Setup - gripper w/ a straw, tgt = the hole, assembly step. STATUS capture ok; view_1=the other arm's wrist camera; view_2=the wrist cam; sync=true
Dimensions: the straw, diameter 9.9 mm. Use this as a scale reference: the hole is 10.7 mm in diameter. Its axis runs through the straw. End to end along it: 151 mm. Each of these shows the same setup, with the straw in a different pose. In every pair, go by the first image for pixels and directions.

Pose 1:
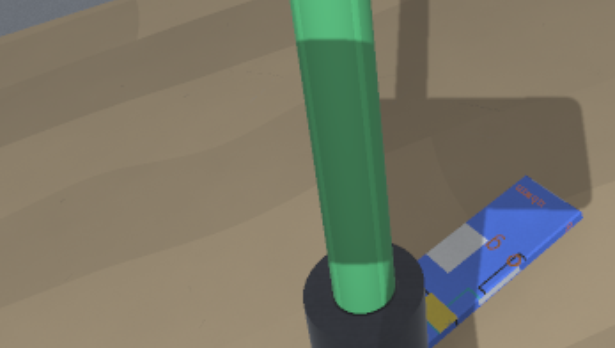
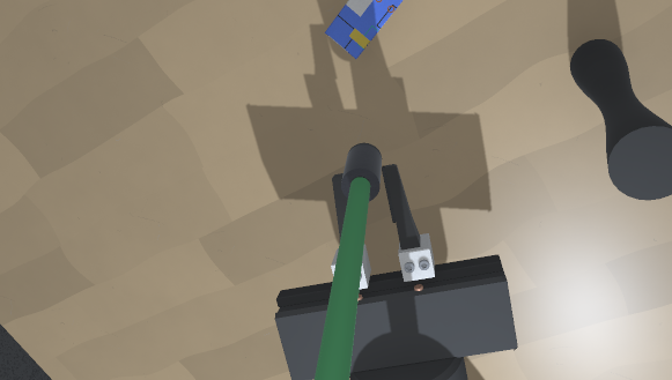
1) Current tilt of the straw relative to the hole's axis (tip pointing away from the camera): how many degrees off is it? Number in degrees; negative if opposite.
0
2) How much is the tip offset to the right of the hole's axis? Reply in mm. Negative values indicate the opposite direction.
0.0
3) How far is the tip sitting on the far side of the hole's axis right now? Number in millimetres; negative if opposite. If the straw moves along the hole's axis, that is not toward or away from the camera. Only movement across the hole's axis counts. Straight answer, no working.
0.0
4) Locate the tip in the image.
(364, 286)

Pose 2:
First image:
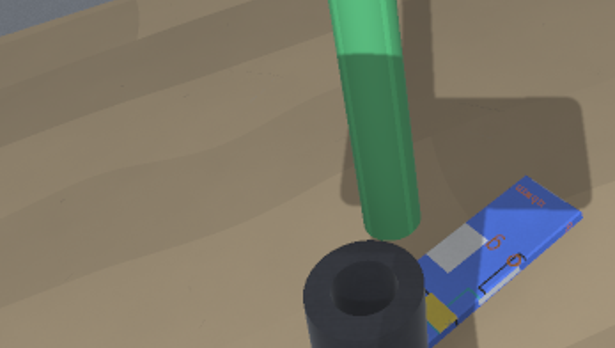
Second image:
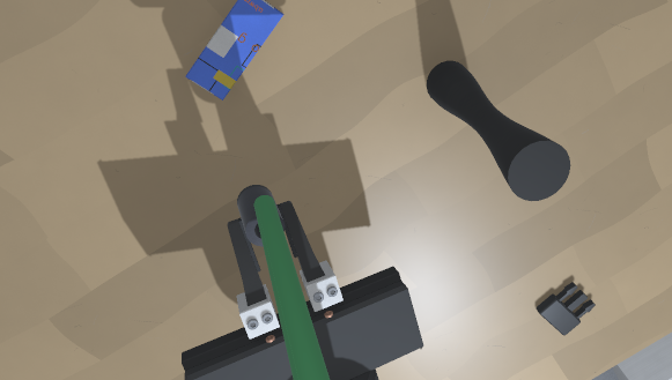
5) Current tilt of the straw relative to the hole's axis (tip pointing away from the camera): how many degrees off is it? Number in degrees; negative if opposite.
-3
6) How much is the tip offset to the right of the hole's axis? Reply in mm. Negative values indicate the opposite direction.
5.7
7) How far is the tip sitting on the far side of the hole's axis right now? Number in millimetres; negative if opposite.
12.9
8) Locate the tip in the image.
(392, 219)

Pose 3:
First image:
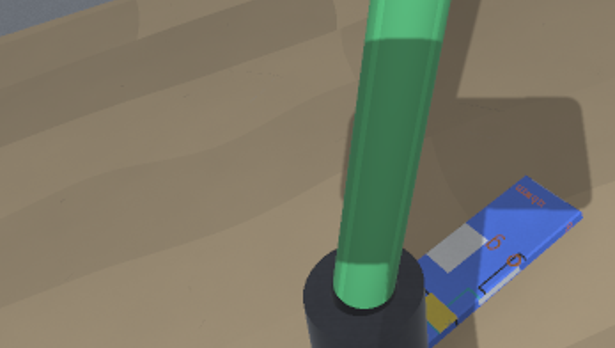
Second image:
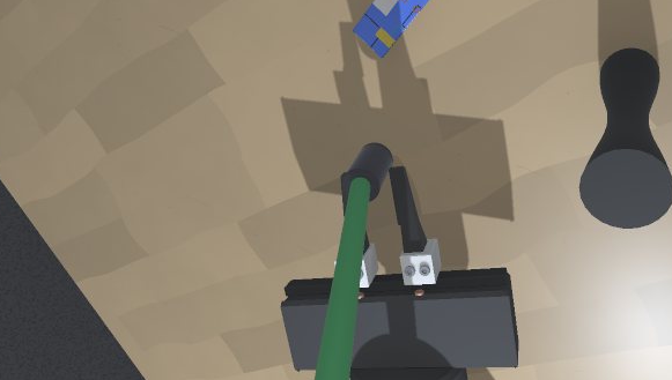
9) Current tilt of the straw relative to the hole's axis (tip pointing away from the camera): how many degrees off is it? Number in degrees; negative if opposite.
4
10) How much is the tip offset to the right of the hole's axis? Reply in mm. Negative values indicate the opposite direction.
0.1
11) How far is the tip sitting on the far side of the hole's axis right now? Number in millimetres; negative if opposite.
0.3
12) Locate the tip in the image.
(364, 281)

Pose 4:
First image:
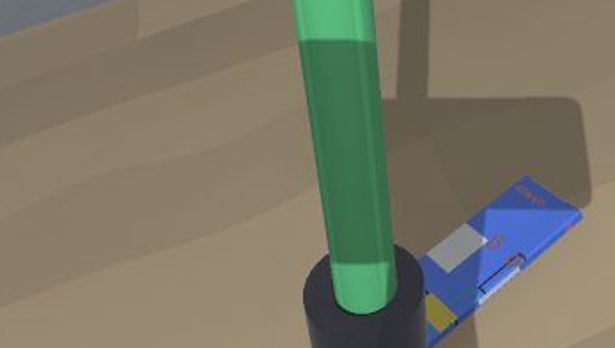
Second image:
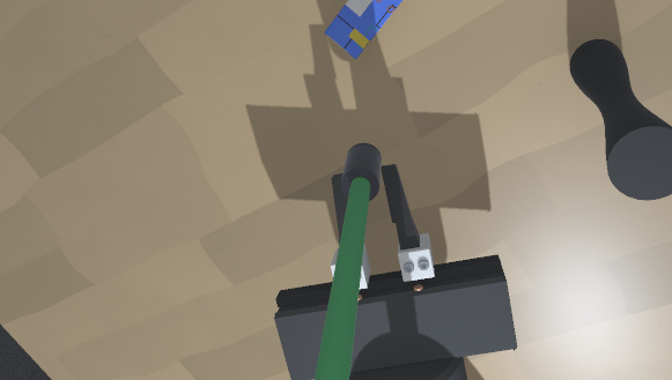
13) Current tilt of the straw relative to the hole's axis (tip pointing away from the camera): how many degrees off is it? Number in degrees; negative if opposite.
0
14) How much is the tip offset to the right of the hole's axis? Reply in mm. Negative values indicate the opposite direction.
0.3
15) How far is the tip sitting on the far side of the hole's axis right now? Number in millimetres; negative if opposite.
-0.1
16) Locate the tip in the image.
(365, 287)

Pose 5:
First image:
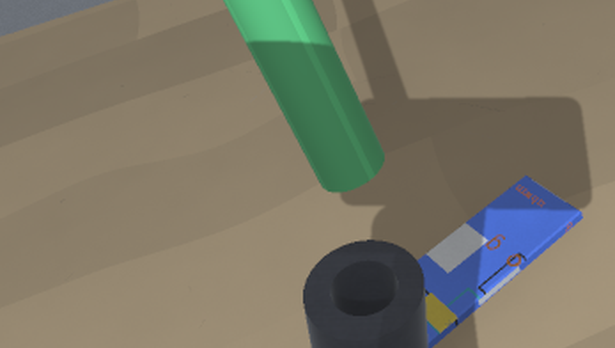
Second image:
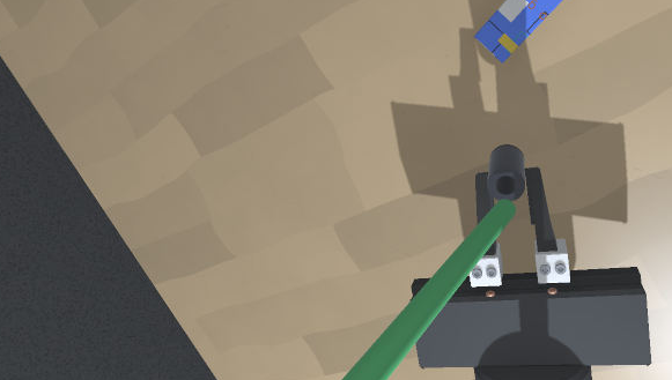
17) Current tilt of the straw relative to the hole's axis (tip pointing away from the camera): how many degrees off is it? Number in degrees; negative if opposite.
-8
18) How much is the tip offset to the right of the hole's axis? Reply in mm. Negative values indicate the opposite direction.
0.3
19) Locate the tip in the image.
(352, 167)

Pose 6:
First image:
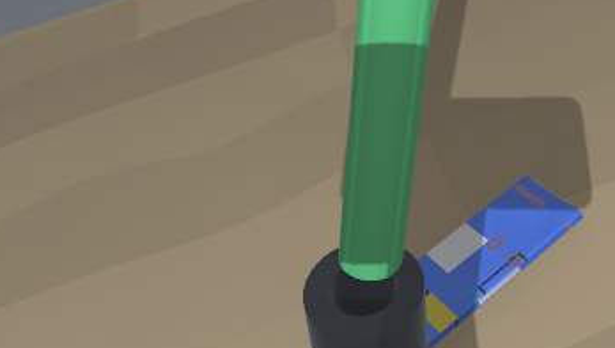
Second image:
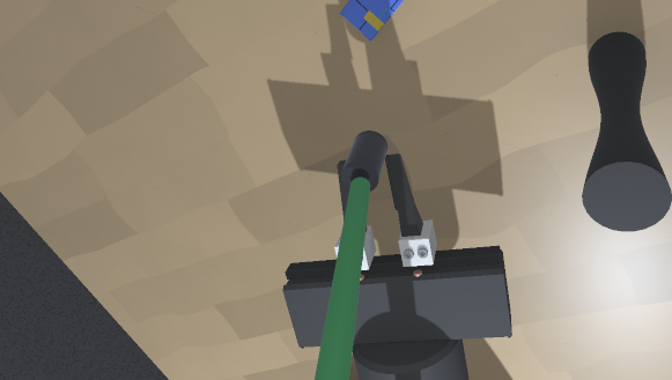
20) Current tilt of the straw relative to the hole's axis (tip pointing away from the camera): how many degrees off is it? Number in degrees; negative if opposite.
-4
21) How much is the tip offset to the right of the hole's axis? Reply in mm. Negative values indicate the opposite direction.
1.5
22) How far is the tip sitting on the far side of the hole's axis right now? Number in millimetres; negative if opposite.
-0.7
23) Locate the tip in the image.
(370, 256)
